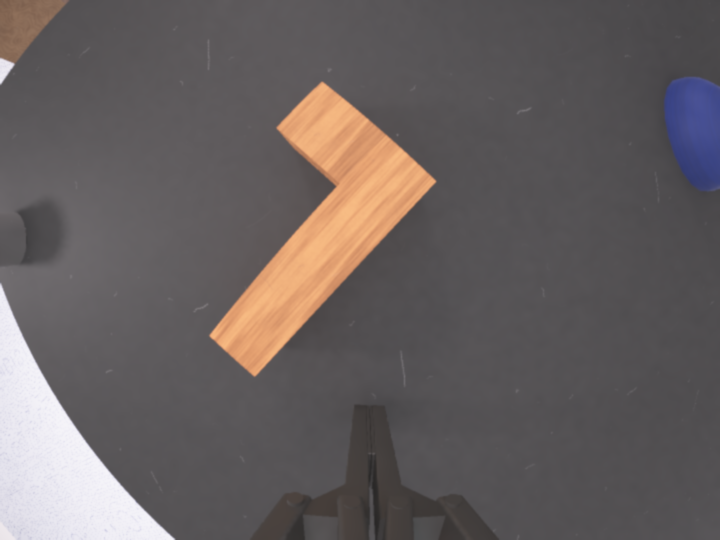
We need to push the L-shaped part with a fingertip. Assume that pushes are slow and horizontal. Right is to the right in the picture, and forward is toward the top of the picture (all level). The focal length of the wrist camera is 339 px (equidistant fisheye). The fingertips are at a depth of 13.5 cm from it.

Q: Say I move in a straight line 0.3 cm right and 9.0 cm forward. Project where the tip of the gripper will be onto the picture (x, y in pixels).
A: (376, 205)

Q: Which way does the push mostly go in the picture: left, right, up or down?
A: up

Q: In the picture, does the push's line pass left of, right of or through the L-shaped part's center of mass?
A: Right of it

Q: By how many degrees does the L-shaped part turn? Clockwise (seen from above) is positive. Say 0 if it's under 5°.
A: -17
